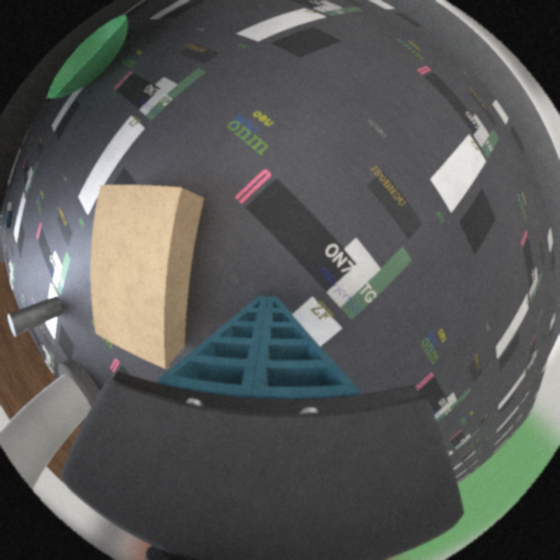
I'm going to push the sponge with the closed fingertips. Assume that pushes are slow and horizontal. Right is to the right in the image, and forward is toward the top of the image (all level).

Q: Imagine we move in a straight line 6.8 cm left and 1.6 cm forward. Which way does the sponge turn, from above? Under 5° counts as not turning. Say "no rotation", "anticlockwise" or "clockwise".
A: no rotation

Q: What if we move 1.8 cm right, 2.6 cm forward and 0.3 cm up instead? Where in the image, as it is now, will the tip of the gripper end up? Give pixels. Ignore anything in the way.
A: (301, 259)

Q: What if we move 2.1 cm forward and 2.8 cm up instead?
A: (261, 277)

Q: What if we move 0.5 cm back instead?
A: (268, 313)
